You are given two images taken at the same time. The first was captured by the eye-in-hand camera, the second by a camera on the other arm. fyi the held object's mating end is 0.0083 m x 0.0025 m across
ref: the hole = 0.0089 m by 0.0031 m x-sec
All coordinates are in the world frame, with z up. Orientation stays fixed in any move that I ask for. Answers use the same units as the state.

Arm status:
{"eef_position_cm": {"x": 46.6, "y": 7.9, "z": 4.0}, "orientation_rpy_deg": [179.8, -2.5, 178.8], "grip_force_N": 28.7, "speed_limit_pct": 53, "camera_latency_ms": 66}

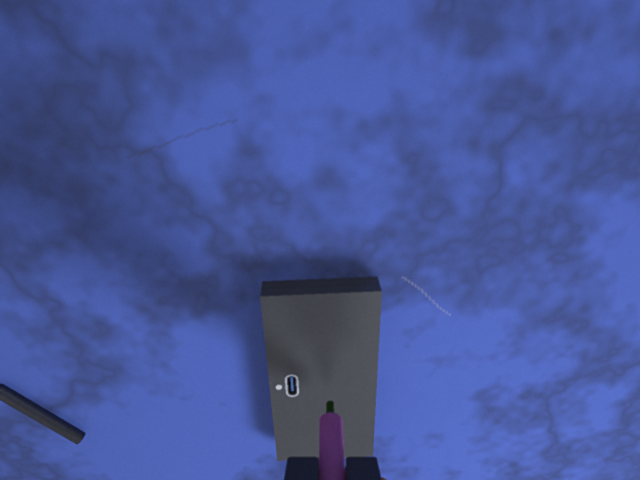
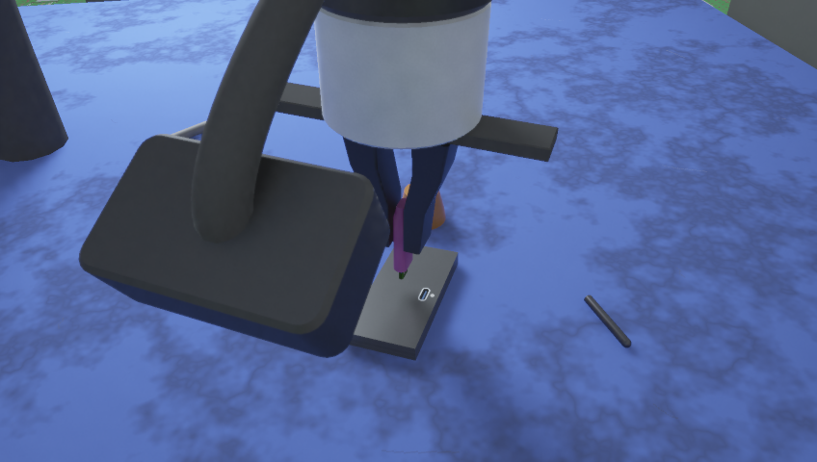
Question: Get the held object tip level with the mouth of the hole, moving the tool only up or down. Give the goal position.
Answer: {"x": 46.6, "y": 7.9, "z": 3.2}
